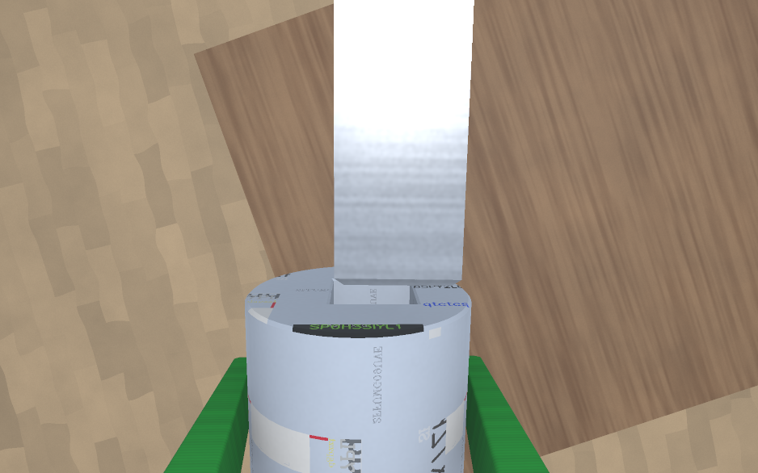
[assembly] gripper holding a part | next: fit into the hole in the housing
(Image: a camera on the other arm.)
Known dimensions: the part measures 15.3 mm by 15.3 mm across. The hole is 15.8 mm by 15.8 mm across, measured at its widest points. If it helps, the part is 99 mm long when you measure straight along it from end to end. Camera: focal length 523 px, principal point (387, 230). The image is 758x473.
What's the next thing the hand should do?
Shift the part 3.6 mm left and 28.8 mm away from the camera. Then push it straight in.
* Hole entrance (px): (372, 290)
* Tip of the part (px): (395, 271)
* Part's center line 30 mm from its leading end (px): (400, 37)
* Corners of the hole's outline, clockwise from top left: (333, 279), (410, 279), (418, 303), (329, 303)
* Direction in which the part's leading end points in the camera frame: [-0.02, 0.98, 0.18]
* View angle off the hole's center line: 73.0°
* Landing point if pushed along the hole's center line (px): (394, 351)
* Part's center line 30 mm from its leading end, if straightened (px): (400, 37)
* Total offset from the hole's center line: 29.0 mm
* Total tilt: 0.0°
